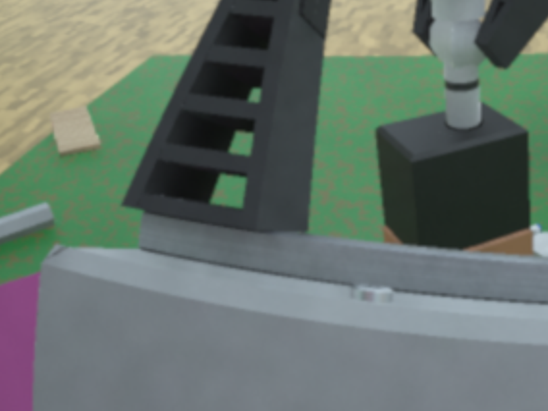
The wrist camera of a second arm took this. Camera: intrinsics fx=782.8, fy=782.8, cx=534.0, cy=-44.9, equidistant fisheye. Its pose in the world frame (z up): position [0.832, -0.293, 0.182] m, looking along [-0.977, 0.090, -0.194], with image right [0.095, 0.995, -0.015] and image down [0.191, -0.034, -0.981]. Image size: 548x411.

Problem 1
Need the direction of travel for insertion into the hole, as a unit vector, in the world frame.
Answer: [0.00, 0.00, -1.00]
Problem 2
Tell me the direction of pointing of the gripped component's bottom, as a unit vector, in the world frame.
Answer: [0.00, 0.00, -1.00]
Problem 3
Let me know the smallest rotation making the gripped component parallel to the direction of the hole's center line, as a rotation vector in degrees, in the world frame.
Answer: [0, 0, 0]
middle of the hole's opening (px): x=463, y=122
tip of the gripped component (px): x=463, y=121
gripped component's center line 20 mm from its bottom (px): x=460, y=53
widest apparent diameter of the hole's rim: 36 px
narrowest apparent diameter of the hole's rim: 14 px
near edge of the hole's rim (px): x=464, y=129
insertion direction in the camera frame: [0.02, 0.98, 0.19]
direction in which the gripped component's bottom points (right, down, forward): [0.02, 0.98, 0.19]
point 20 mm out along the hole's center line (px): x=460, y=53
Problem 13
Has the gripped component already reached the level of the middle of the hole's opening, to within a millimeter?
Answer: yes
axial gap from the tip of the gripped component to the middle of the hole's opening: 0 mm
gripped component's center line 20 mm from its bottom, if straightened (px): x=460, y=53
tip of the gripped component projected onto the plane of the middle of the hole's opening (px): x=463, y=122
